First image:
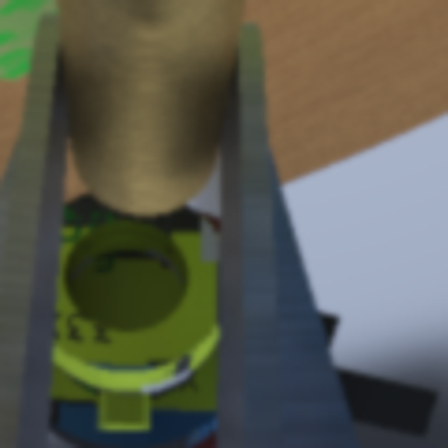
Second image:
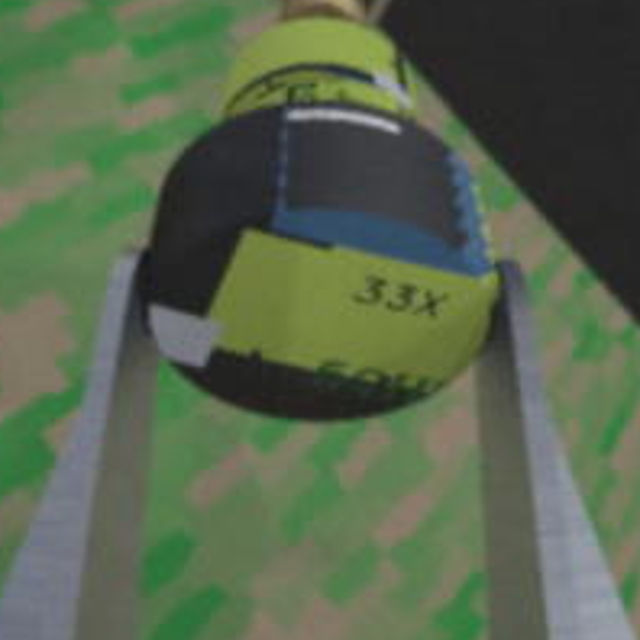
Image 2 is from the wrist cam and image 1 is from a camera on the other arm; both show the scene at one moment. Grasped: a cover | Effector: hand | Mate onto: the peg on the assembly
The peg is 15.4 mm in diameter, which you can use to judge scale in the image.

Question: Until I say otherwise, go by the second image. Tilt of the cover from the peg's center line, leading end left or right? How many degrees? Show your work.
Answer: Leading end at (319, 98)
30 mm back along its center line: (319, 245)
If it were straight, that would be at (312, 250)
The difference has a component of 6.7 px right
At about 8.75 px/mm, that's 6.7 / 8.75 = 0.8 mm
Its tail end leans asin(0.8 / 30) = 2° that way, so its leading end points left
Answer: Left, 2°
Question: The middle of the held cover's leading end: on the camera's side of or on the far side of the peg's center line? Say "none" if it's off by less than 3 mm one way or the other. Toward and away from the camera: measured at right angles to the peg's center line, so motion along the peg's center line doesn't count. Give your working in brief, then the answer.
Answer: The second image: leading end at (319, 98), peg at (322, 30)
The first image: leading end at (126, 275), peg at (144, 156)
Let g be the gap along the axis, d the offset away from the second image's camera, and s the offset to the right in the second image
s ≈ 0.0 mm
In the second image it looks 9.8 mm out along the axis: 0.53 g + 0.85 d = 9.8
In the first image it looks 16.2 mm out along the axis: 0.41 g - 0.87 d + 0.28 s = 16.2
Solving: g = 27.5 mm, d = -5.6 mm
Answer: Camera's side
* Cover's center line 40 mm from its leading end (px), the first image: (129, 351)
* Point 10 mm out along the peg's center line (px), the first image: (142, 190)
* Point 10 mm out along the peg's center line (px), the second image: (320, 63)
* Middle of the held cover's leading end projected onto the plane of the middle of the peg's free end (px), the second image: (324, 2)
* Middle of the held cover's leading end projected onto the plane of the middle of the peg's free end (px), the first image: (125, 200)
